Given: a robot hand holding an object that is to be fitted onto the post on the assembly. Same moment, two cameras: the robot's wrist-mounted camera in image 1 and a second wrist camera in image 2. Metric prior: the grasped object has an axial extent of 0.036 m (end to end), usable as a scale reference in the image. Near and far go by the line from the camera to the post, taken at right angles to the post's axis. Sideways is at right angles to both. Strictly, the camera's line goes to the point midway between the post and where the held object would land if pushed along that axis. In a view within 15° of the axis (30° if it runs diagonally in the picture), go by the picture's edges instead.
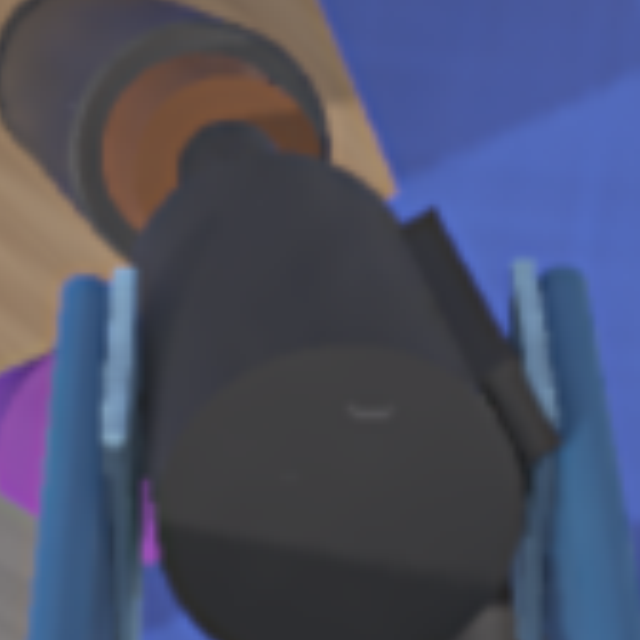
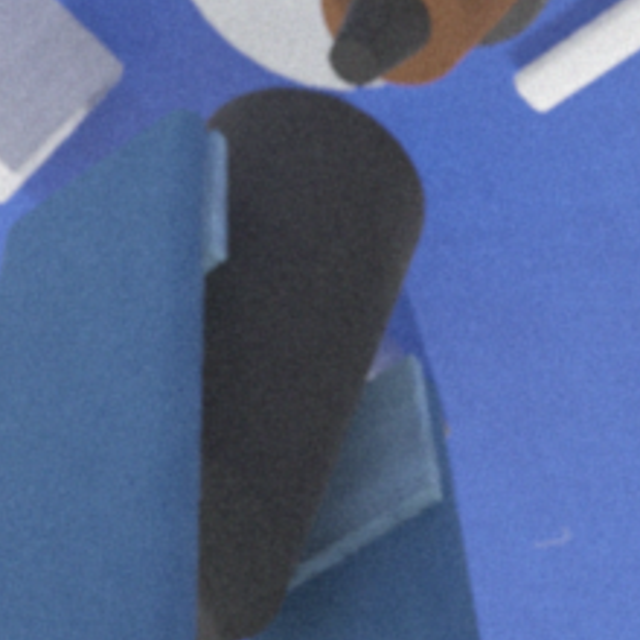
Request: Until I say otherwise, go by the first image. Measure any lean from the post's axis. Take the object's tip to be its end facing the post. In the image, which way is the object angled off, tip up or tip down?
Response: Tip up
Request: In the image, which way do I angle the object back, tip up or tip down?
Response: Tip down
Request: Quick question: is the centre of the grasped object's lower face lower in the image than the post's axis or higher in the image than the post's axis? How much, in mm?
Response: 4.4 mm lower
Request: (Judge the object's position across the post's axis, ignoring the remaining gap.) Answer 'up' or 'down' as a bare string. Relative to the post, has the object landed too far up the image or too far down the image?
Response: down
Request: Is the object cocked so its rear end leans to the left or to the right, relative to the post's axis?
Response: Left
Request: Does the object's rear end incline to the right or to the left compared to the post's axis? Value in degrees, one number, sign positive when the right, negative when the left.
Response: -5
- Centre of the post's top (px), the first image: (248, 185)
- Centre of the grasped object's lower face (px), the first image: (271, 291)
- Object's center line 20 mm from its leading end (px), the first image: (305, 403)
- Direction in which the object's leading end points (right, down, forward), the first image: [-0.06, -0.15, 0.99]
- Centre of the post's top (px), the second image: (352, 63)
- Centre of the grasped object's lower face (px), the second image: (307, 188)
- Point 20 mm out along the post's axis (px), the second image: (241, 194)
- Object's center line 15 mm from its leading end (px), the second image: (247, 314)
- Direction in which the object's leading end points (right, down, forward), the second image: [0.31, -0.48, 0.82]
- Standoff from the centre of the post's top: 18.2 mm
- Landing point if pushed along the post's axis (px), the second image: (404, 67)
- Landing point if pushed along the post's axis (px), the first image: (222, 248)
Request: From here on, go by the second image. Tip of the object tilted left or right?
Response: Left
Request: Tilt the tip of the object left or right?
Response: Right
